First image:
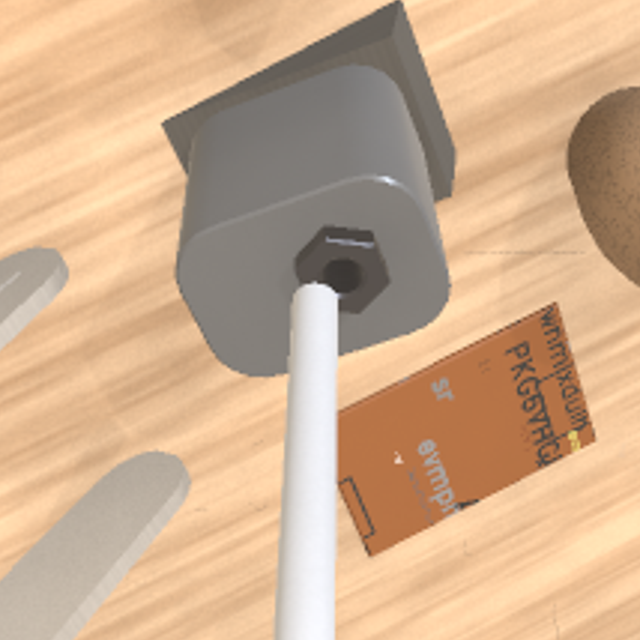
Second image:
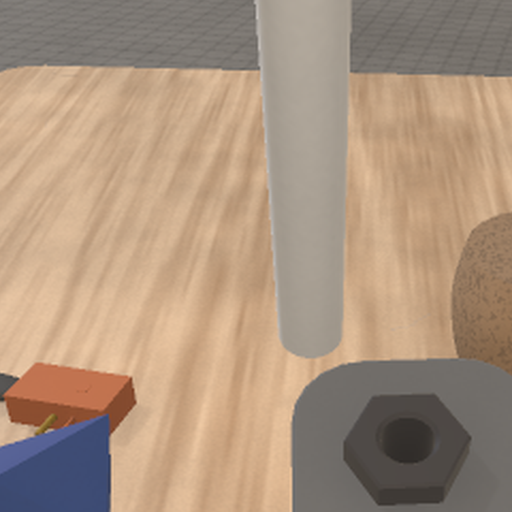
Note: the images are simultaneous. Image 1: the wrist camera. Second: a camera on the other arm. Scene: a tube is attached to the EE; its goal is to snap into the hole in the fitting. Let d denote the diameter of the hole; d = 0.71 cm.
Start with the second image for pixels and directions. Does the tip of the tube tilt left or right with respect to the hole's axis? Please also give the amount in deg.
1.4° left

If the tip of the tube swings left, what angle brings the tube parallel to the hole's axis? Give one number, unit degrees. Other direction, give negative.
-1.4

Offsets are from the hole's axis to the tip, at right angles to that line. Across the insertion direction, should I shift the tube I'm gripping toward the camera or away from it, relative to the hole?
I should shift it away from the camera.

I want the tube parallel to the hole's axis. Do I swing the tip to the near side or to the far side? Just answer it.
near side

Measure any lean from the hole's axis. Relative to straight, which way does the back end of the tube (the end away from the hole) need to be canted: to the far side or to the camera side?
Far side
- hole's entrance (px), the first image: (342, 278)
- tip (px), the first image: (315, 301)
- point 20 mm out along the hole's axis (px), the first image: (347, 347)
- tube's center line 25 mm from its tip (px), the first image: (311, 411)
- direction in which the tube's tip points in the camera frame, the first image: [0.04, -0.59, 0.81]
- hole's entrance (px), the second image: (408, 437)
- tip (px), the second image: (310, 332)
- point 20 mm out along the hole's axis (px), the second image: (416, 337)
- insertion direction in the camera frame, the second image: [-0.08, 0.58, 0.81]
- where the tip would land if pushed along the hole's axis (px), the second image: (317, 448)
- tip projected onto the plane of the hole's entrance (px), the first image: (311, 225)
